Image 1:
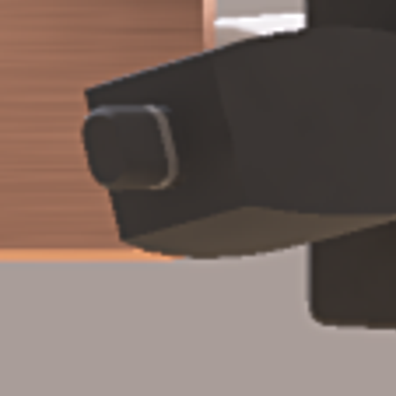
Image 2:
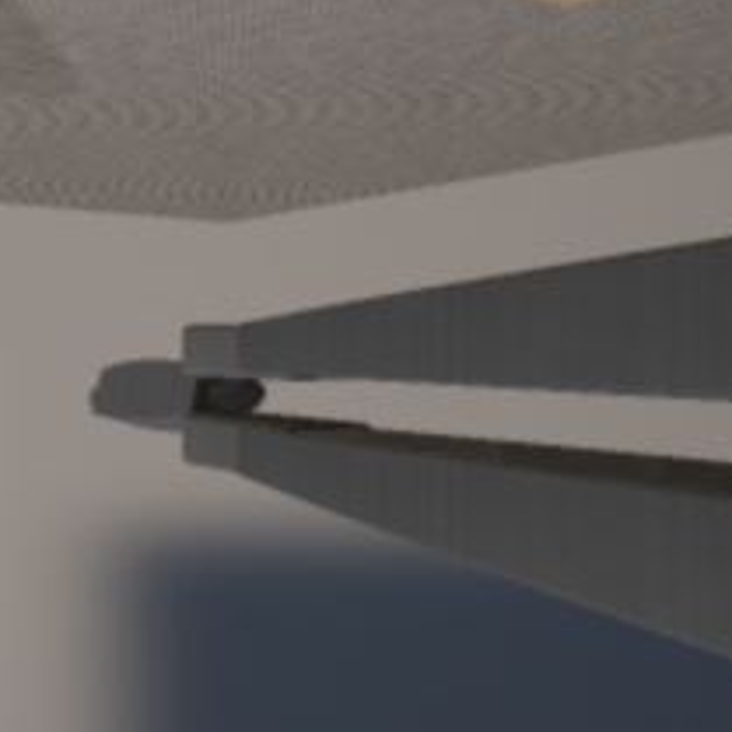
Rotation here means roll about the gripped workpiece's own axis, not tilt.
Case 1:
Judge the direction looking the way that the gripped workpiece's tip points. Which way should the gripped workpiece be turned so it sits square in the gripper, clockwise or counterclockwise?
Counterclockwise

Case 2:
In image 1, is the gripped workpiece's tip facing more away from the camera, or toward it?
Toward
